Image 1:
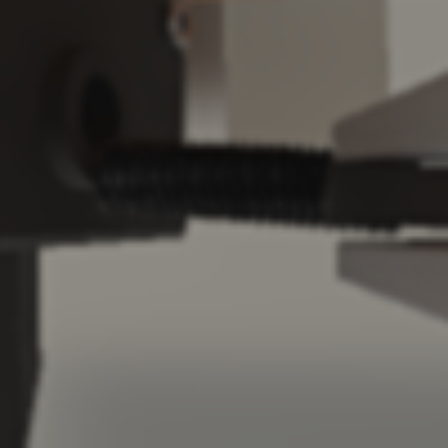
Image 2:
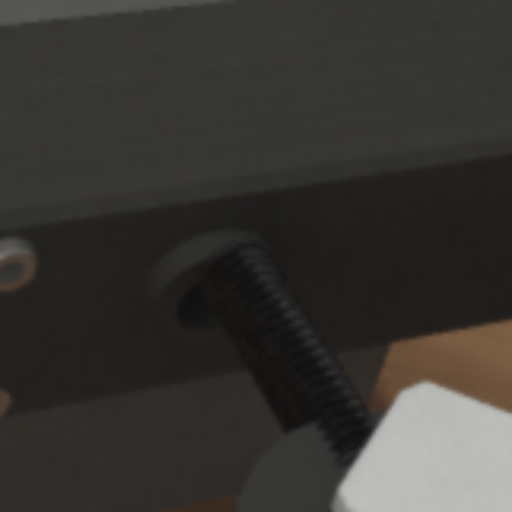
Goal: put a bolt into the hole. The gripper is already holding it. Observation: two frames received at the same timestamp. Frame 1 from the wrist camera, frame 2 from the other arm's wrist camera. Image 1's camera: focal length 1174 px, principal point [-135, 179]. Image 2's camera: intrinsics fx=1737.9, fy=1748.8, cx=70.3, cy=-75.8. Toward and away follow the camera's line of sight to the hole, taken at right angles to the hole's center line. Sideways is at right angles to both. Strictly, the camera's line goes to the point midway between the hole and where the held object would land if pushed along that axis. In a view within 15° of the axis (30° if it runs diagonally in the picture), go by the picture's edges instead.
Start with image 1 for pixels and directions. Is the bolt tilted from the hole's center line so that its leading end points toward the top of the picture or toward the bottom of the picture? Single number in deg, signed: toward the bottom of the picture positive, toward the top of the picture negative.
-5
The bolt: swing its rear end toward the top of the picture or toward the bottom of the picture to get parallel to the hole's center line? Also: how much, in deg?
up, 5 degrees
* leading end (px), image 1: [110, 175]
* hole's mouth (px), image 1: [101, 115]
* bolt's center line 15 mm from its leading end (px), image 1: [254, 183]
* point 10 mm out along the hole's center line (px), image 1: [193, 108]
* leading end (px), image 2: [233, 266]
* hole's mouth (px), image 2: [216, 301]
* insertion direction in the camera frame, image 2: [-0.33, -0.59, 0.74]
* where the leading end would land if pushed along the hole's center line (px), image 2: [229, 259]
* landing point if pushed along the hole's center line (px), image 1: [101, 175]
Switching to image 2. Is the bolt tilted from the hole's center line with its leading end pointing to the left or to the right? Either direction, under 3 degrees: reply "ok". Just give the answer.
ok
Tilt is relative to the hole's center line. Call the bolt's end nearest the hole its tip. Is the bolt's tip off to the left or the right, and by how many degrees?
The left, 2°
